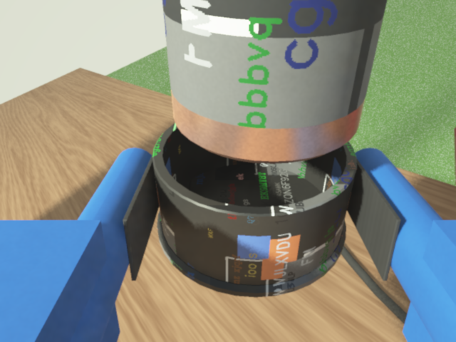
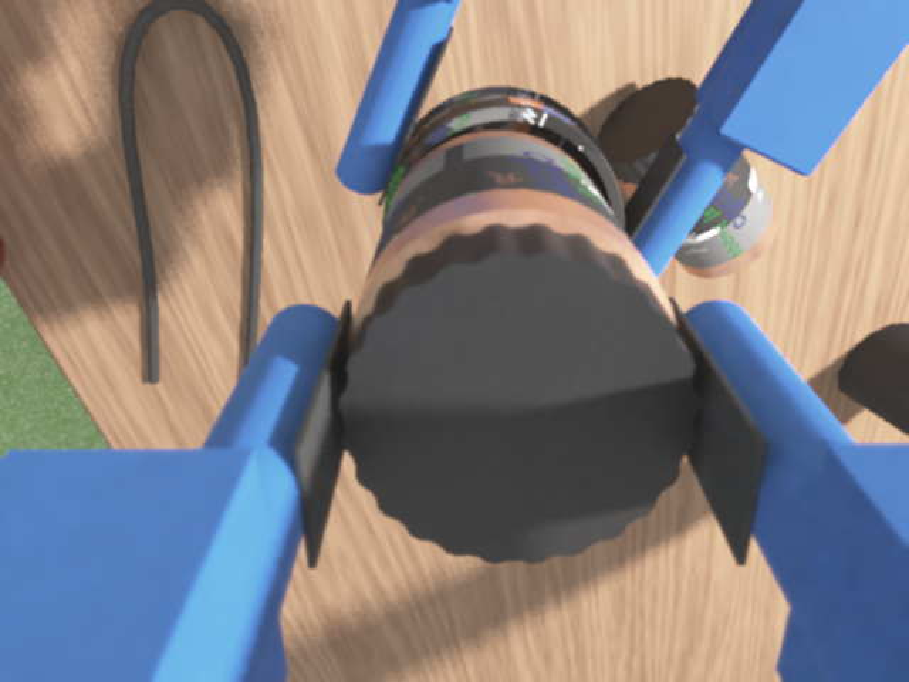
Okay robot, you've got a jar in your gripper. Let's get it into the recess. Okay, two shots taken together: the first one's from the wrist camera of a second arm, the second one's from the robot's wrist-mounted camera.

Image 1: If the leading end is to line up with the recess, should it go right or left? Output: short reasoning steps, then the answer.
Leading end at (264, 116), recess at (253, 147)
Gap along the axis ≈ 9.5 mm
Pushed straight in, it lands at (262, 147)
Its miss has a component of 9.2 px right
Scale that way ≈ 3.6 px/mm
Offset = 9.2 / 3.6 = 2.6 mm
=> Left
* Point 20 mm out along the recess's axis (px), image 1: (256, 79)
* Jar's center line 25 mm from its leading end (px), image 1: (270, 18)
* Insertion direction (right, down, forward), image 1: [0.00, 0.82, 0.58]
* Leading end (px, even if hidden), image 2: (494, 239)
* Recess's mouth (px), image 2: (503, 232)
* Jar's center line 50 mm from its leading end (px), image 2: (506, 333)
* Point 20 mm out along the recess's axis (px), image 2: (507, 260)
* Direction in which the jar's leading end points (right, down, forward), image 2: [0.00, -0.41, 0.91]
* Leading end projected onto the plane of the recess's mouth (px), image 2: (493, 227)

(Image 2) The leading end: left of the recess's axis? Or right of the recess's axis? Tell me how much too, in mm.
Left, 2.1 mm

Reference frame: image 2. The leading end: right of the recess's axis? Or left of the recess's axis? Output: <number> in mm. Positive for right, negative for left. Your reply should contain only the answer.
-2.1
